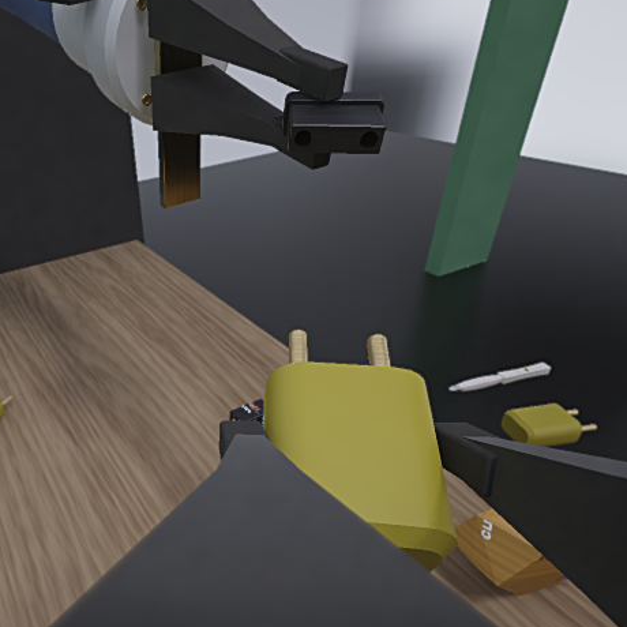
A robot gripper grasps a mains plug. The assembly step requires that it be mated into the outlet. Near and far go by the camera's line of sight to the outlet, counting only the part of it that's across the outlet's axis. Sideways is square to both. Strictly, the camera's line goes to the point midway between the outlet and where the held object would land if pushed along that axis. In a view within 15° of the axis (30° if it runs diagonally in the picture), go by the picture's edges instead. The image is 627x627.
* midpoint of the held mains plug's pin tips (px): [336, 337]
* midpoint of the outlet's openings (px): [335, 139]
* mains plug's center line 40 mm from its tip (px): [348, 477]
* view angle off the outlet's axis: 21°
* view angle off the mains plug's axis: 45°
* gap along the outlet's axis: 64.4 mm
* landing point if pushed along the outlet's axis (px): [321, 212]
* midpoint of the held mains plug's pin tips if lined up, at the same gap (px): [357, 256]
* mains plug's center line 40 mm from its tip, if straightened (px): [351, 465]

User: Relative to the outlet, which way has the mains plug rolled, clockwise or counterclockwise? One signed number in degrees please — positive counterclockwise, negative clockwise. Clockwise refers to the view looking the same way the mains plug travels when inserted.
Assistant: 0

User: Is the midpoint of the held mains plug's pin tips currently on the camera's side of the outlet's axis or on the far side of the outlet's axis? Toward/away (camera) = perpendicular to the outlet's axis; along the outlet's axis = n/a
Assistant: far side

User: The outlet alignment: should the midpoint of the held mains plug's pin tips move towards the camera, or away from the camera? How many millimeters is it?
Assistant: towards, 21.0 mm

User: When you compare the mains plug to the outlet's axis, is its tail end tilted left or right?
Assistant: left

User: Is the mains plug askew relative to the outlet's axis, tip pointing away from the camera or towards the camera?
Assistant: towards

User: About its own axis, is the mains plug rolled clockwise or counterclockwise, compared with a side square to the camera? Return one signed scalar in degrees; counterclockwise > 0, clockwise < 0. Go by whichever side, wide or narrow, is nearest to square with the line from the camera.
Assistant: -15

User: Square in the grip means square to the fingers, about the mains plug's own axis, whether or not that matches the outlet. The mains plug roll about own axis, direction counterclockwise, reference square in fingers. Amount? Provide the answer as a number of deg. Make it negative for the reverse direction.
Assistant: 1
